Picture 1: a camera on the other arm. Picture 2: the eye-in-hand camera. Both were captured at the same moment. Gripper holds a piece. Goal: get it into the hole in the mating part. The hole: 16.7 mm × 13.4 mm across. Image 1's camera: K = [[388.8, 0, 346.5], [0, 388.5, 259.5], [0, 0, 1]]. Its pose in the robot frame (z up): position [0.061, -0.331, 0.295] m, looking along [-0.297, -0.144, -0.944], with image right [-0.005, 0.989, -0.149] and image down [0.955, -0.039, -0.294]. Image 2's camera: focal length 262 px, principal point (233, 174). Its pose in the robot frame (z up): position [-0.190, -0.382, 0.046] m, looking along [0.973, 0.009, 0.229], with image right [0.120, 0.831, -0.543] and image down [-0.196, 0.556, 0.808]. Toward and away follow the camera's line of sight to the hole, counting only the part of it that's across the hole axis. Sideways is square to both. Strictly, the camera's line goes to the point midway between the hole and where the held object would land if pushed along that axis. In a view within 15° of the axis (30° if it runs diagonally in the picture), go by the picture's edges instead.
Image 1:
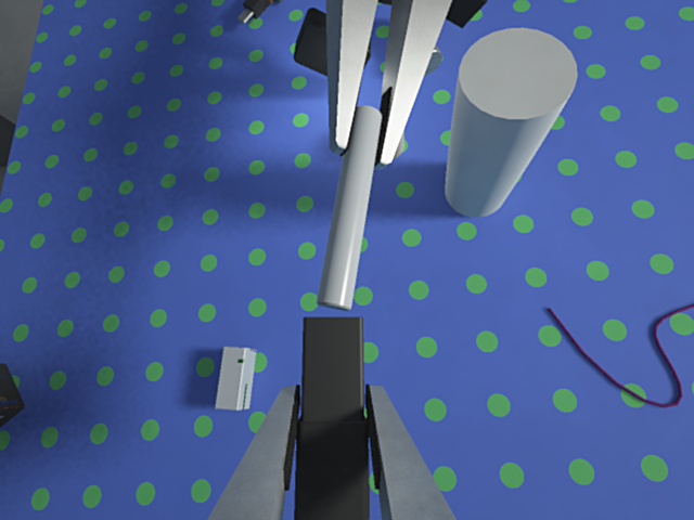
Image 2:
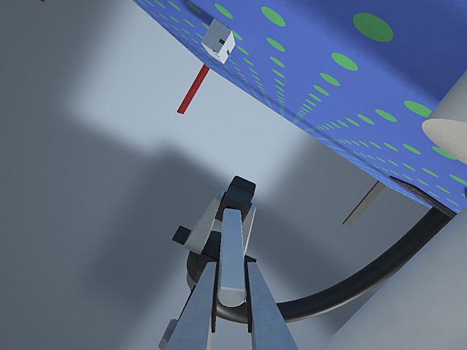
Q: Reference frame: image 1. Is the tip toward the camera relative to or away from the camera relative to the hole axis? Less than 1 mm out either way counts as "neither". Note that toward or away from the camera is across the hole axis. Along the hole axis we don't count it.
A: Away
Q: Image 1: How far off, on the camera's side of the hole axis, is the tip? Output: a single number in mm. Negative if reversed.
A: -2.1
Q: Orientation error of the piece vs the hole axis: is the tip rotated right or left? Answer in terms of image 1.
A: Left
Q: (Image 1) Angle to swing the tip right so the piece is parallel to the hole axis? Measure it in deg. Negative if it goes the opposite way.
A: 9
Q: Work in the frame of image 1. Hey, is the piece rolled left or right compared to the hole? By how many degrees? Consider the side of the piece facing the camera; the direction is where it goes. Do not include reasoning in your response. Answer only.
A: Right, 14°
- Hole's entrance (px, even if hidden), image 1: (333, 319)
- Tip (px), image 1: (333, 307)
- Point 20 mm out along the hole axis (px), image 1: (333, 274)
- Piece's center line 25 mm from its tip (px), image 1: (342, 254)
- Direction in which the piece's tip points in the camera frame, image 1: [-0.16, 0.95, -0.25]
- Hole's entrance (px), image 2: (232, 213)
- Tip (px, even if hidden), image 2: (232, 213)
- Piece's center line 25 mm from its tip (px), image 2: (231, 227)
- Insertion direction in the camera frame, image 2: [0.15, -0.24, 0.96]
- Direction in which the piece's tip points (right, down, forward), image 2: [0.00, -0.30, 0.95]
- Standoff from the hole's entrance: 5.4 mm
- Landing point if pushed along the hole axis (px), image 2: (232, 211)
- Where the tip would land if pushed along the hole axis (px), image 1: (333, 320)
